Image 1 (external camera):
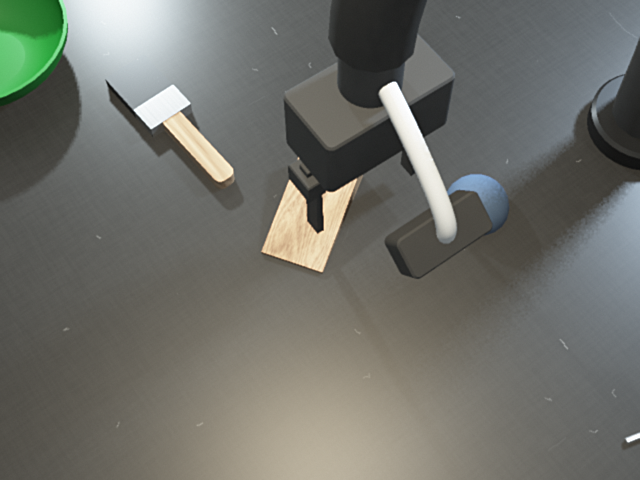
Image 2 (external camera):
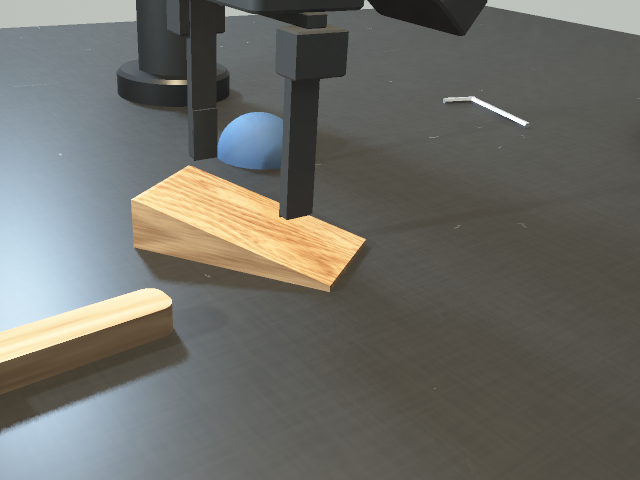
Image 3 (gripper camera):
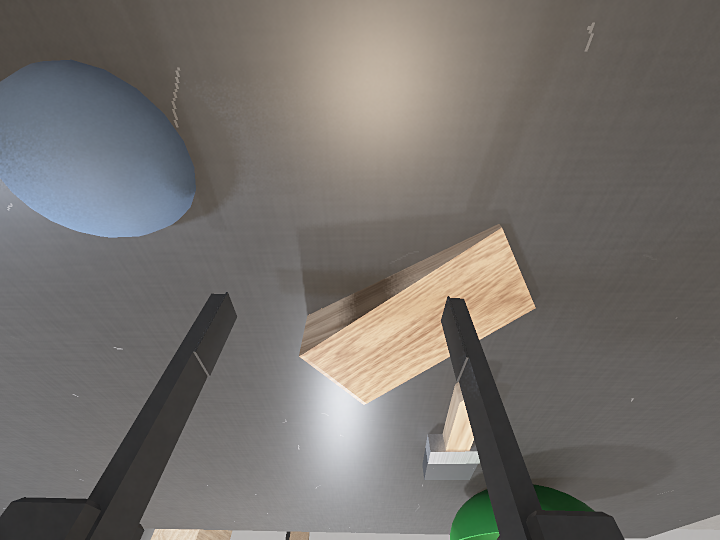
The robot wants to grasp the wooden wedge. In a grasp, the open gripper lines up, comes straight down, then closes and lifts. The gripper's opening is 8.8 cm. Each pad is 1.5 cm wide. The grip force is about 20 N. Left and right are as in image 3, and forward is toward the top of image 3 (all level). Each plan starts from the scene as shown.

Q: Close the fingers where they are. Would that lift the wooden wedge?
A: No

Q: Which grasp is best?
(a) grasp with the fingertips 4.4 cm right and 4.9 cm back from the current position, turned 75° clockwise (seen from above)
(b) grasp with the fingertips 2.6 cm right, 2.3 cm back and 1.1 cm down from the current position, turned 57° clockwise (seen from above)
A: (b)

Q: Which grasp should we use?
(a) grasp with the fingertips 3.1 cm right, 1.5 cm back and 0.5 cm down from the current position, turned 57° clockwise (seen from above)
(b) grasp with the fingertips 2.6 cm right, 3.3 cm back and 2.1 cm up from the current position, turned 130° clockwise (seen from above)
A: (a)
